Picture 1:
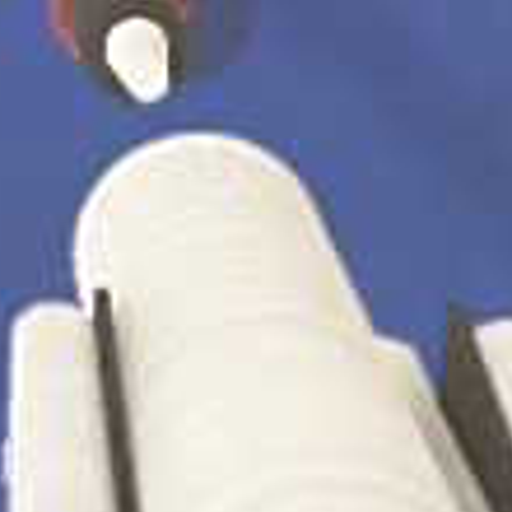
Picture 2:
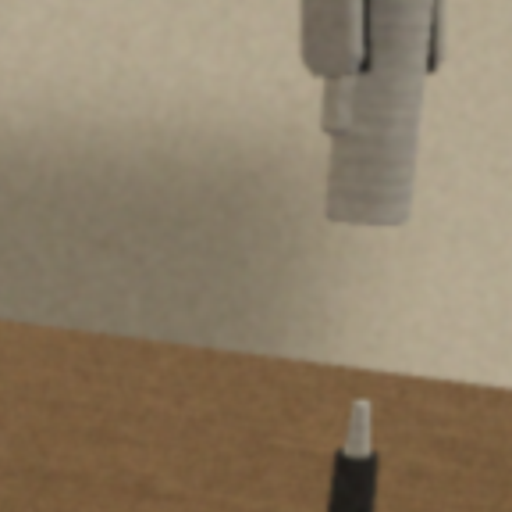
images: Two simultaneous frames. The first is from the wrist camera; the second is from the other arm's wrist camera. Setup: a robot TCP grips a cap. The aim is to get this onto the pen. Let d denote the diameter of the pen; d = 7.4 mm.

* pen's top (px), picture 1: [147, 80]
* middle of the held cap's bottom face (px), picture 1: [197, 251]
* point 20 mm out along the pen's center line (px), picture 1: [180, 176]
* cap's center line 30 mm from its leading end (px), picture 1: [273, 478]
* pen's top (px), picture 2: [362, 402]
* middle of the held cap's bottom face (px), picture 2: [367, 219]
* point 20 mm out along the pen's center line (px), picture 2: [376, 264]
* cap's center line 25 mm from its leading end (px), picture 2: [385, 30]
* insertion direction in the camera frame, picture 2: [-0.05, 0.92, 0.38]
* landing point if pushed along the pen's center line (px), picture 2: [349, 399]
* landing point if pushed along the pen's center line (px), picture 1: [152, 115]
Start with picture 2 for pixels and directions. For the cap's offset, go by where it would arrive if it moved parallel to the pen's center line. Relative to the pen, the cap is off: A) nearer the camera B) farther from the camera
B
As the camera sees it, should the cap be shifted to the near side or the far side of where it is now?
the near side
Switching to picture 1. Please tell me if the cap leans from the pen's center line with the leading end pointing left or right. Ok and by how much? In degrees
0°
